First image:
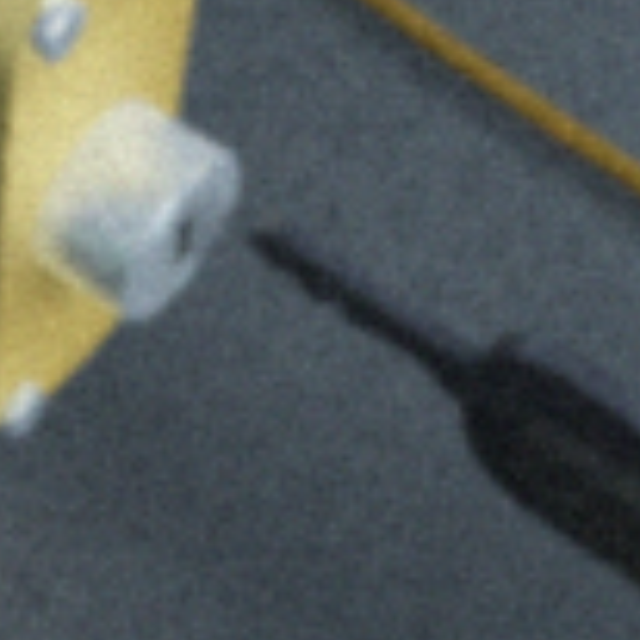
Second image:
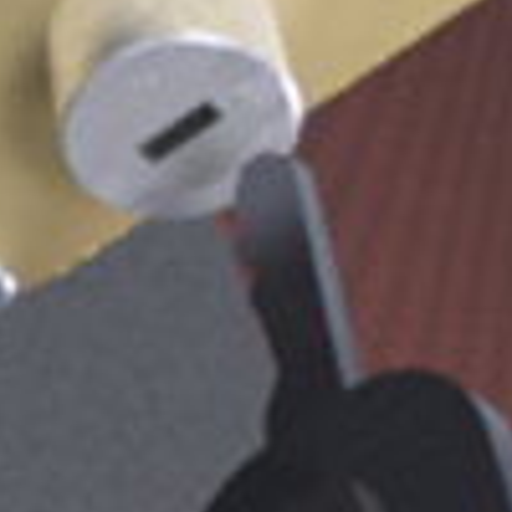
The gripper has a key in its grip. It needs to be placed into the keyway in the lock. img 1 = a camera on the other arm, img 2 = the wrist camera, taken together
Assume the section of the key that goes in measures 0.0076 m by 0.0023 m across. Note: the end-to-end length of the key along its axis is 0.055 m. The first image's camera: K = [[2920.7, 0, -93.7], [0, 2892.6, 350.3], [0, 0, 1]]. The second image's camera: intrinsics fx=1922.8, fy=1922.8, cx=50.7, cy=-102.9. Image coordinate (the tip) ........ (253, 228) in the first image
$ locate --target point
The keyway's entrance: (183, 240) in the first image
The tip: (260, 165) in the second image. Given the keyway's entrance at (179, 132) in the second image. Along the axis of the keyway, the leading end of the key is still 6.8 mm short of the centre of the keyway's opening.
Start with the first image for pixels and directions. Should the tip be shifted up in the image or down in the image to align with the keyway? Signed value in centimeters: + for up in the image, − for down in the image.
-0.49

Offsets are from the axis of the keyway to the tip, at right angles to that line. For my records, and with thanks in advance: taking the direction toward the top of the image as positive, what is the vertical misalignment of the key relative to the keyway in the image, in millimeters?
+4.9 mm

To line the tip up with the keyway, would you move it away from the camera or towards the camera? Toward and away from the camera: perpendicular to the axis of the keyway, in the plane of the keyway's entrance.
away

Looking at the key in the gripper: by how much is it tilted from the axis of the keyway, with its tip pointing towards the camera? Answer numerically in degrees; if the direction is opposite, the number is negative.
-1

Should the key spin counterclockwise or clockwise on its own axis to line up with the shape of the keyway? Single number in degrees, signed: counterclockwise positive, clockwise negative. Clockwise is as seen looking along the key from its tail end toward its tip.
-5

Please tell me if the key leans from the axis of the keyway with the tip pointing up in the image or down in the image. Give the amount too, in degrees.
up, 3°

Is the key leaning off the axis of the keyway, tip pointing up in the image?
yes
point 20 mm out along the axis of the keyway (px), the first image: (339, 338)
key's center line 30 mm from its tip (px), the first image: (489, 390)
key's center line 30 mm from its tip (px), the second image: (320, 452)
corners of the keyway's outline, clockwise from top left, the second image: (133, 148), (207, 98), (226, 116), (153, 165)
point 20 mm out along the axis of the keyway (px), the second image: (215, 306)
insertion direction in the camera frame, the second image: [-0.08, -0.56, 0.82]
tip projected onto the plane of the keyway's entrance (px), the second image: (246, 110)
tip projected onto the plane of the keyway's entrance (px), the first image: (200, 196)

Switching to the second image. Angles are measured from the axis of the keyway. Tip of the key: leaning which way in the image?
Right

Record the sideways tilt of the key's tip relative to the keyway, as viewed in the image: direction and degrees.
Right, 2°
